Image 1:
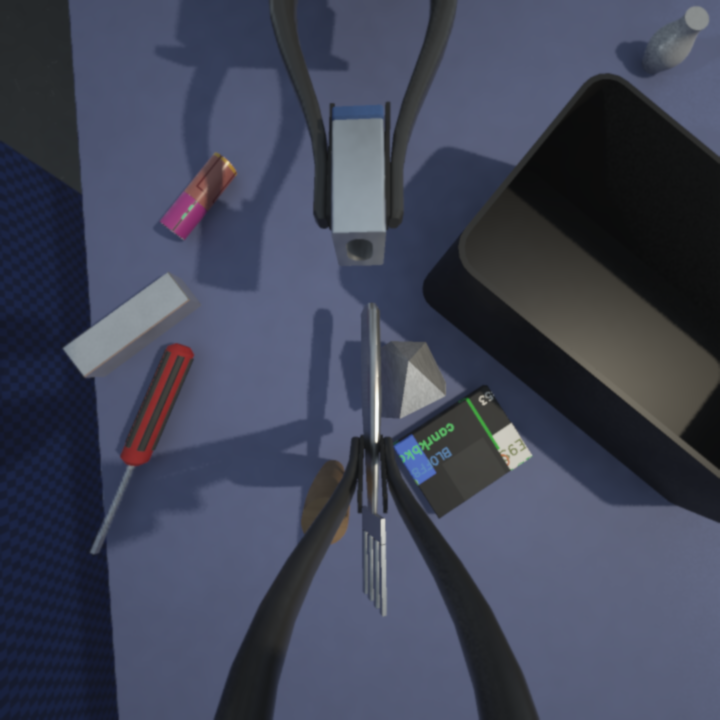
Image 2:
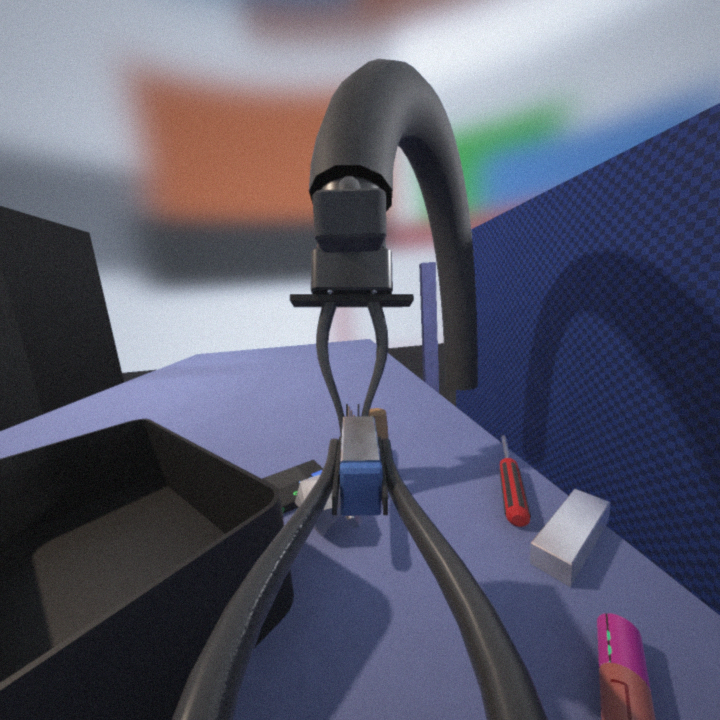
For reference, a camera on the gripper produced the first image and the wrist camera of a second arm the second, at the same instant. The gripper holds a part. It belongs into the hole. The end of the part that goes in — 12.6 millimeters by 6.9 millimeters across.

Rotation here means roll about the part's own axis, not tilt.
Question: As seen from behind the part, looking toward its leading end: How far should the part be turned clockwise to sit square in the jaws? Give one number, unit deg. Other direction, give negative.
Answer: -28
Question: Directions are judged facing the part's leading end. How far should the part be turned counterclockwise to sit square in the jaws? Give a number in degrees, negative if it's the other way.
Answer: -28
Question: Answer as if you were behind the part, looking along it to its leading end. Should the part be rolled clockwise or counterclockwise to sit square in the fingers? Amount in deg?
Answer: Counterclockwise, 28 deg
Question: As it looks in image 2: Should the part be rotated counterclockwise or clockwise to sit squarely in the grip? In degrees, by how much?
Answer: Clockwise, 28 deg
